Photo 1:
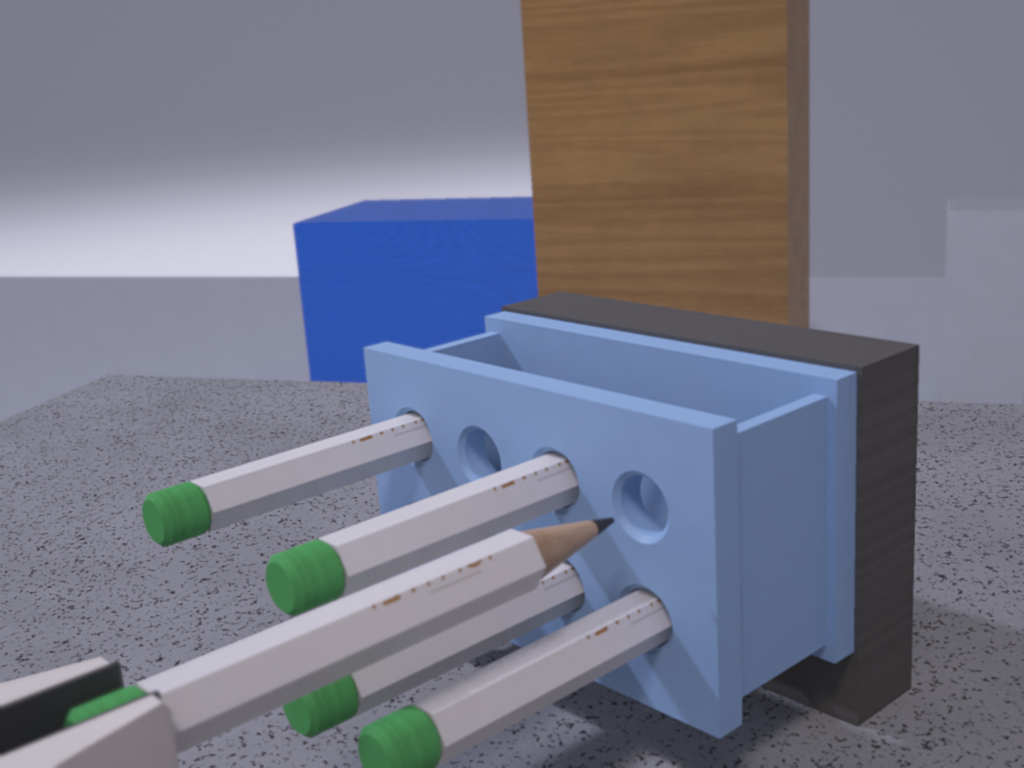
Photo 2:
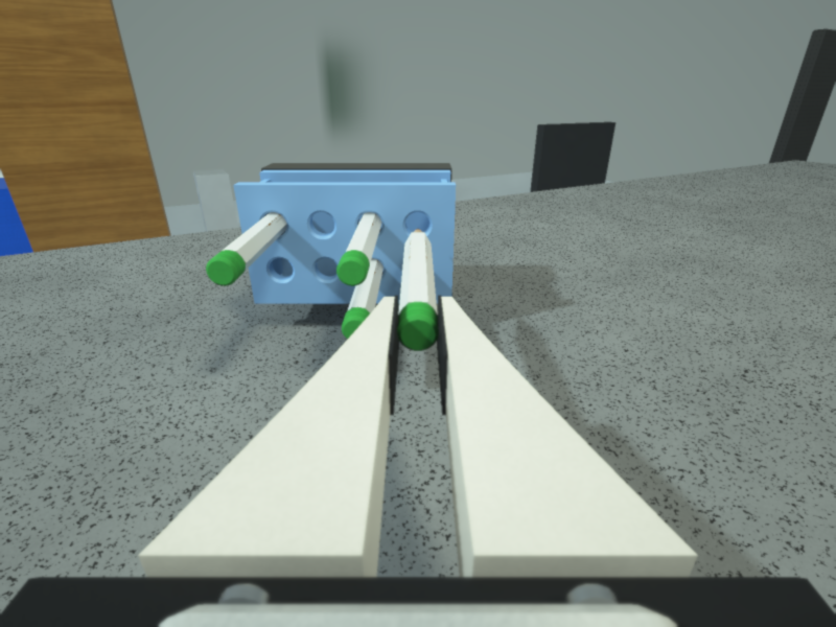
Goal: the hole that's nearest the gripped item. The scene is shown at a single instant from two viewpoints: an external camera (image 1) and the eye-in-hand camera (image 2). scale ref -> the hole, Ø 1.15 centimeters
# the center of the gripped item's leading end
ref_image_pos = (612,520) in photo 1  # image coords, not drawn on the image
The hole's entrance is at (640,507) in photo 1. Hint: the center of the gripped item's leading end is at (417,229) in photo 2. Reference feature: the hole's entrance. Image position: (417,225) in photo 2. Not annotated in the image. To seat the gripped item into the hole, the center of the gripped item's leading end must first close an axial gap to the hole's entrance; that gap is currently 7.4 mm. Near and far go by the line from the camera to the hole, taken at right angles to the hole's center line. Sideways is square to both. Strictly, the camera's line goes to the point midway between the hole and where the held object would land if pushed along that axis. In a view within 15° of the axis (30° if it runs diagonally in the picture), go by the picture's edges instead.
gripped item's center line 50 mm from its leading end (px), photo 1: (383,619)
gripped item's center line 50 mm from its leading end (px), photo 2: (417,268)
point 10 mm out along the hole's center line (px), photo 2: (417,231)
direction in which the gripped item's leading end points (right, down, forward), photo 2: [0.00, -0.44, 0.90]
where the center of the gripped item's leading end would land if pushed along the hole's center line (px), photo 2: (418,225)
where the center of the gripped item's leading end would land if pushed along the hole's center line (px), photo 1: (640,507)

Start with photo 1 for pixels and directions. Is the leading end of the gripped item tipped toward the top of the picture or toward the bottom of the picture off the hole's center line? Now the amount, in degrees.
0°
